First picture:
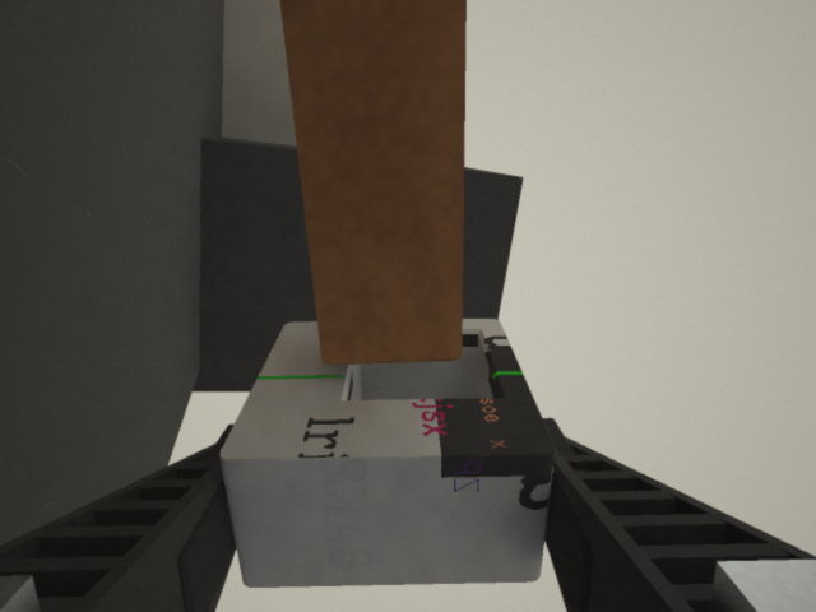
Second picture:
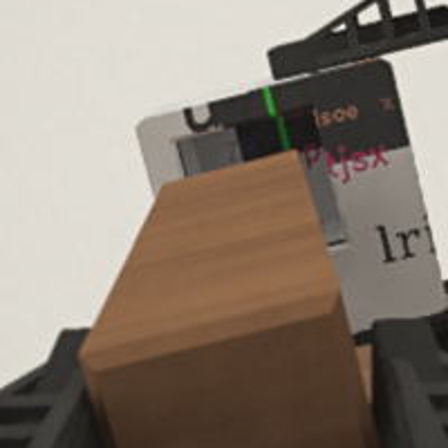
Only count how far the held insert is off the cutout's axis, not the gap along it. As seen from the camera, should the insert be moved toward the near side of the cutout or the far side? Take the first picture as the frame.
near
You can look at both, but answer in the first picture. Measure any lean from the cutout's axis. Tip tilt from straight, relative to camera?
2° away from the camera.
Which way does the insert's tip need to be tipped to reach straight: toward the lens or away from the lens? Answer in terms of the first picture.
Toward the lens, by 2°.
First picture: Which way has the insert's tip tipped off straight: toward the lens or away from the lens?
Away from the lens, by 2°.
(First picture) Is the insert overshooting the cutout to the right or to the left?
left
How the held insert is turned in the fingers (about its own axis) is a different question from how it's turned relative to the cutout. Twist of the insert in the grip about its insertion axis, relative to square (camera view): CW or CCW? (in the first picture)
CCW
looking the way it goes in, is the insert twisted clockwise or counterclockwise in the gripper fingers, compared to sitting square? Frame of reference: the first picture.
counterclockwise
